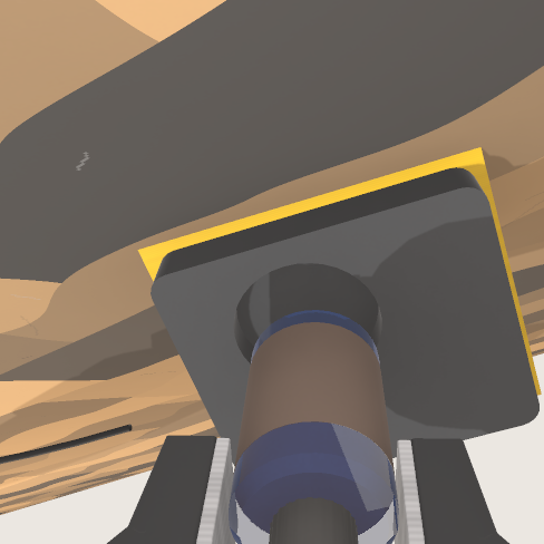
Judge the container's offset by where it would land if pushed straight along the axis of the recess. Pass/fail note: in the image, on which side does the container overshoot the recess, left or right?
Right
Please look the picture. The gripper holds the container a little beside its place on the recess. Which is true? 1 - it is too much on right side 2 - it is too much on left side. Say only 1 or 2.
1
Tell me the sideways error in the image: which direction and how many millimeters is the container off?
Right, 1.5 mm
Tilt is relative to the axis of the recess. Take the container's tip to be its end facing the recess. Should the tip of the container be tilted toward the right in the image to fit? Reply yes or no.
no
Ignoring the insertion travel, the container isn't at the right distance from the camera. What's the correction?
Bring it closer to the camera.
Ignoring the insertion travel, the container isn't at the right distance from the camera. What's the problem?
It's too far from the camera.
